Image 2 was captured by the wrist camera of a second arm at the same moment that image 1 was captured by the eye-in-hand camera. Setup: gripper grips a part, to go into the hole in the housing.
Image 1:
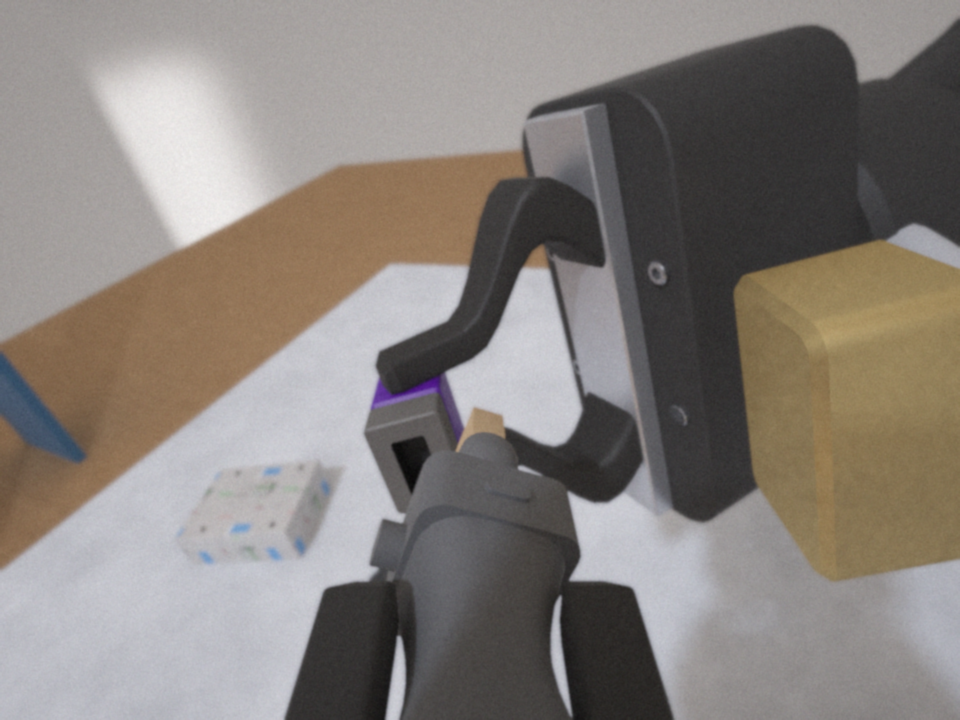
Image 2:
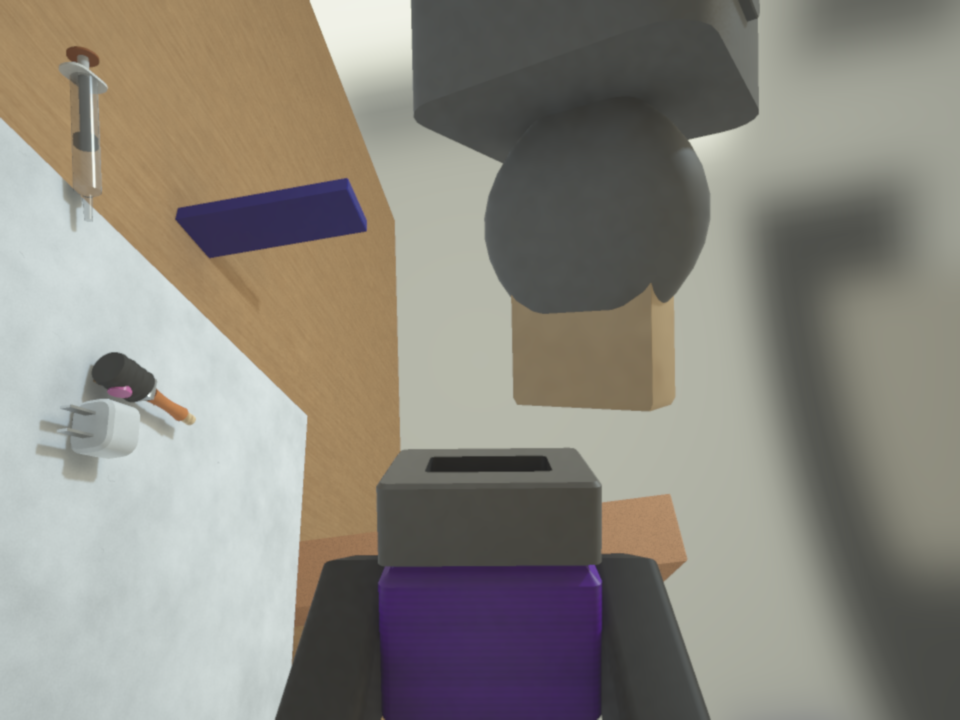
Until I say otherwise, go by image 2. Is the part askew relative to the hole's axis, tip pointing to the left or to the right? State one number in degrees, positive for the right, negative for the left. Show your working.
Tip at (592,404)
20 mm back along its center line: (587,140)
If it were straight, that would be at (592,136)
The difference has a component of 3.6 px to the left
At about 13.56 px/mm, that's 3.6 / 13.56 = 0.3 mm
Its back end leans asin(0.3 / 20) = 1° that way, so its tip points to the right
Final answer: 1
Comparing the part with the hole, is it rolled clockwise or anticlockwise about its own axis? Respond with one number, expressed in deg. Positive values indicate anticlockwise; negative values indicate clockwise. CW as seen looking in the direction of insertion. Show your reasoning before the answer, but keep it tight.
Across its tip, its midline runs from (532,402) to (660,407)
Matched to the hole, that would run from (523,406) to (661,403)
So it's rolled about 35° clockwise
Final answer: -35
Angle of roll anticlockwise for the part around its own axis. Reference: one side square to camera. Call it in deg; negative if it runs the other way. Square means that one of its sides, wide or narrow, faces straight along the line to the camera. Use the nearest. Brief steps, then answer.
Across its tip, its midline runs from (532,402) to (660,407)
Square to the camera, that would run from (524,404) to (663,404)
So it's rolled about 24° clockwise
Final answer: -24
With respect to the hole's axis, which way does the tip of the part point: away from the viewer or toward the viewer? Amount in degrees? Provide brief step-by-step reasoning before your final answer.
Tip at (592,404)
20 mm back along its center line: (587,140)
If it were straight, that would be at (592,136)
The difference has a component of 3.7 px away from the viewer
At about 4.55 px/mm, that's 3.7 / 4.55 = 0.8 mm
Its back end leans asin(0.8 / 20) = 2° that way, so its tip points toward the viewer
Final answer: toward, 2°
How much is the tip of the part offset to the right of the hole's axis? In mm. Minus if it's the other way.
9.1
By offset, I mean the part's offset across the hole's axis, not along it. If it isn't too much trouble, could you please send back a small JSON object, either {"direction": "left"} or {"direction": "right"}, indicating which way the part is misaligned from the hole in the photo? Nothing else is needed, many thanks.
{"direction": "right"}
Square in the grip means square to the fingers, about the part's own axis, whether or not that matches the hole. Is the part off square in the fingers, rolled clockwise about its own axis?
yes
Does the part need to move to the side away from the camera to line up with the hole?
Yes
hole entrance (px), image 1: (417,466)
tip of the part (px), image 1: (477,436)
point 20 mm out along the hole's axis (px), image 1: (409,542)
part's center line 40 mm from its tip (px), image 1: (476,654)
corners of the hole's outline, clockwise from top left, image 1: (389,443), (423,434), (443,487), (411,495)
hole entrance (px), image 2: (488,463)
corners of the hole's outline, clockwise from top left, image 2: (430,456), (546,455), (553,471), (423,472)
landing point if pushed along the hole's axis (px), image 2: (592,506)
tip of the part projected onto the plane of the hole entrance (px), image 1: (475,412)
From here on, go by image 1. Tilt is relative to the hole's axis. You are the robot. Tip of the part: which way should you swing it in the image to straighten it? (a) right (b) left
b
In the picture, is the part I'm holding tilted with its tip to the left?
No
